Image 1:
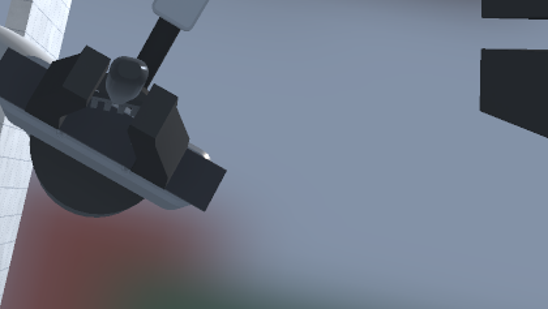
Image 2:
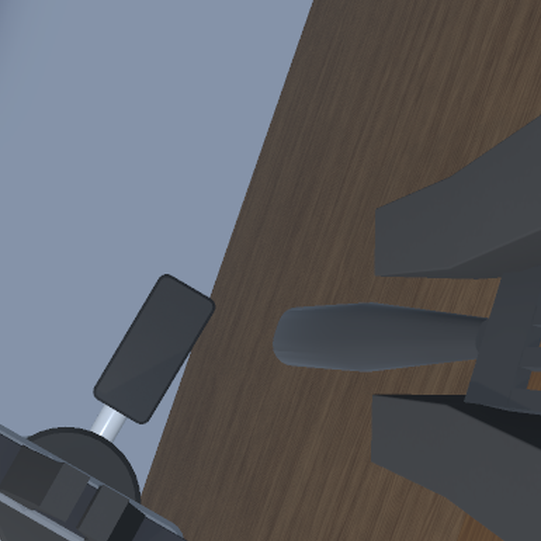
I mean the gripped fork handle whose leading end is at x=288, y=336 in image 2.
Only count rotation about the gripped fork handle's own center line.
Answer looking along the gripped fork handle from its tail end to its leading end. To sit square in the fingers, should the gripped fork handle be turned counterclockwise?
Yes
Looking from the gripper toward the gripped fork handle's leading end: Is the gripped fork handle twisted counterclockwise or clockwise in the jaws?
Clockwise
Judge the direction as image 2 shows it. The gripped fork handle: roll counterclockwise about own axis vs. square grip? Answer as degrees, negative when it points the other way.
-17.3
